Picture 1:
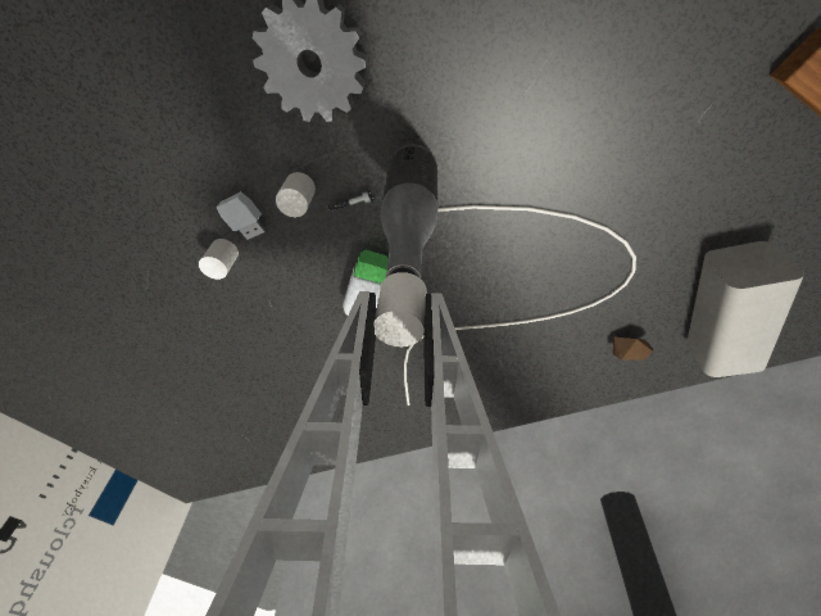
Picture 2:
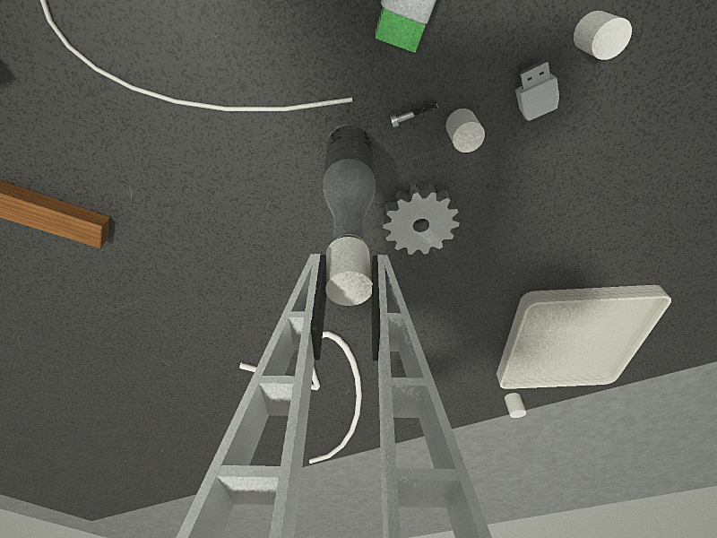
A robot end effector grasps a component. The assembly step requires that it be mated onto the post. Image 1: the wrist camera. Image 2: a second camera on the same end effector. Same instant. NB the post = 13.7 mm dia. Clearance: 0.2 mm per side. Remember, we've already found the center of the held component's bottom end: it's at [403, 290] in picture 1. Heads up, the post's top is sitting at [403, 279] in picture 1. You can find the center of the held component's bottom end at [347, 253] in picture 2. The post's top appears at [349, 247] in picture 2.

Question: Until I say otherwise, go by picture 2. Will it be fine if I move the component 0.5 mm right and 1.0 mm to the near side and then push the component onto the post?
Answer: Not yet. That move goes the wrong way. Shift the component 0.5 mm right and 1.0 mm to the far side. Then slide it straight on.
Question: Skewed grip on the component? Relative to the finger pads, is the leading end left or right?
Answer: Left
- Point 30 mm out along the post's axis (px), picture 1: [398, 336]
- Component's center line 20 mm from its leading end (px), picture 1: [398, 328]
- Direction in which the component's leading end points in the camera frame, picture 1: [0.08, -0.68, 0.73]
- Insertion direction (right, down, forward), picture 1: [0.04, -0.67, 0.74]
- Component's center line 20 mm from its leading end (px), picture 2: [349, 287]
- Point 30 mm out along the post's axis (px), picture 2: [348, 299]
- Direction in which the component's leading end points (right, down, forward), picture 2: [-0.05, -0.66, 0.75]
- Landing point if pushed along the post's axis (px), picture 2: [347, 245]
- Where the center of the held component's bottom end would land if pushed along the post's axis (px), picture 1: [404, 281]
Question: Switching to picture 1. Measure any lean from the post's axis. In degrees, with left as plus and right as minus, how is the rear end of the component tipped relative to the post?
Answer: +2°
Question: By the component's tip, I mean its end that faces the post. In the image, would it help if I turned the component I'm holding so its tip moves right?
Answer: No
